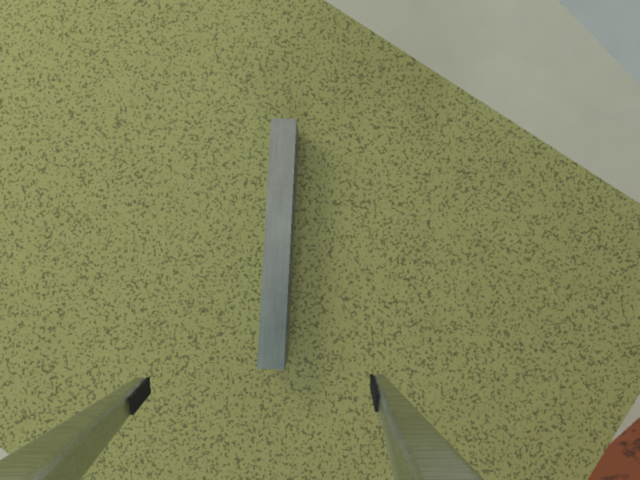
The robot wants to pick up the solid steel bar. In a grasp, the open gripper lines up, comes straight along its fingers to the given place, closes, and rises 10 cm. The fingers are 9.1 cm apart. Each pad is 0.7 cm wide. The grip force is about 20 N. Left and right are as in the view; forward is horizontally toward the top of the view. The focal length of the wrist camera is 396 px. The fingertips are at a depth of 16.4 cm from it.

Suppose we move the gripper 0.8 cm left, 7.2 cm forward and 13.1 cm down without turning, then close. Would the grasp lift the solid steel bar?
Yes

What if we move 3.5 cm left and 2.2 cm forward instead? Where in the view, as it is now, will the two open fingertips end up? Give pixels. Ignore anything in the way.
(70, 330) and (285, 327)

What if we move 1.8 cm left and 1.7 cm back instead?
(106, 428) and (327, 425)

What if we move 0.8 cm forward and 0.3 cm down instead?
(155, 362) and (368, 359)

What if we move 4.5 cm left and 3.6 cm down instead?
(93, 366) and (272, 363)

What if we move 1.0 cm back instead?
(149, 409) and (370, 407)

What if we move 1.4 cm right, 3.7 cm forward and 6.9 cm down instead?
(227, 290) and (379, 288)

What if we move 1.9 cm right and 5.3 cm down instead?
(227, 360) and (393, 357)

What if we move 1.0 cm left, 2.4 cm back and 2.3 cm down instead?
(147, 424) and (342, 422)
